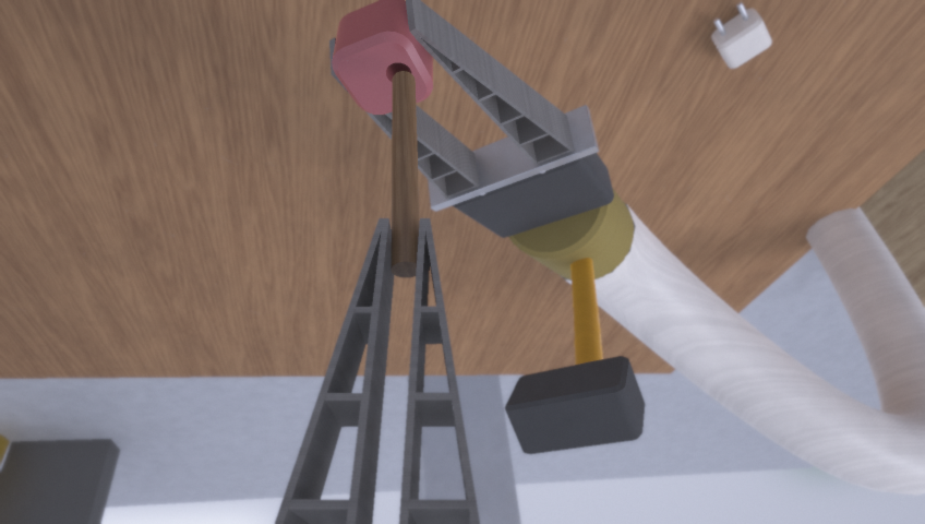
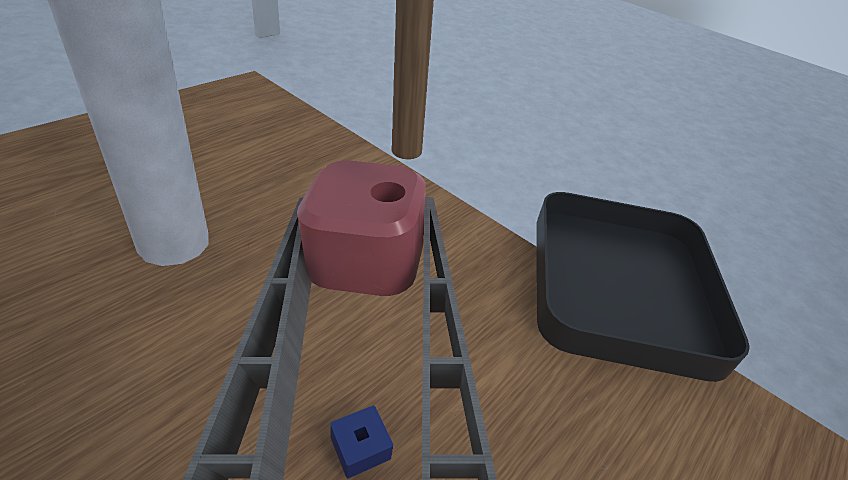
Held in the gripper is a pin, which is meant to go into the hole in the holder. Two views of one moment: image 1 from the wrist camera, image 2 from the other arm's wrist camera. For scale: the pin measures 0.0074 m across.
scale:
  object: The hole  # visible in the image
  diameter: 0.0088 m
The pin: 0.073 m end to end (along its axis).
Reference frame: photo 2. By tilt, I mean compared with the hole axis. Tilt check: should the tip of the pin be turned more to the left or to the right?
right
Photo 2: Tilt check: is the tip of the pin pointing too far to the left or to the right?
left
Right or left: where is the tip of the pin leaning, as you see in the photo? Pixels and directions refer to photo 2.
left
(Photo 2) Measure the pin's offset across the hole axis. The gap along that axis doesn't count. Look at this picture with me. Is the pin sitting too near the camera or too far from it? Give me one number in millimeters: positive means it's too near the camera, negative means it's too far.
-2.7 mm
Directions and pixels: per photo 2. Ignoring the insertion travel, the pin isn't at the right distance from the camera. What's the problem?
It's too far from the camera.
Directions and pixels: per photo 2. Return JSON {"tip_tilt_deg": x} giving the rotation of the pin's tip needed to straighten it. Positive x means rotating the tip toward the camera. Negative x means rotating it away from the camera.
{"tip_tilt_deg": 2}
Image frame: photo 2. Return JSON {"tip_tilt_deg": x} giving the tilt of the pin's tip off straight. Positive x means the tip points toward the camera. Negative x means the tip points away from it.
{"tip_tilt_deg": -2}
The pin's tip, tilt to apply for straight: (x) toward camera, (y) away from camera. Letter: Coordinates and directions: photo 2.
x
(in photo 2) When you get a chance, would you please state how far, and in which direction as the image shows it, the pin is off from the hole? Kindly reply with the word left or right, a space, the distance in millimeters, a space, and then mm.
right 4.7 mm
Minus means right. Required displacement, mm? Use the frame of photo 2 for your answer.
4.7 mm
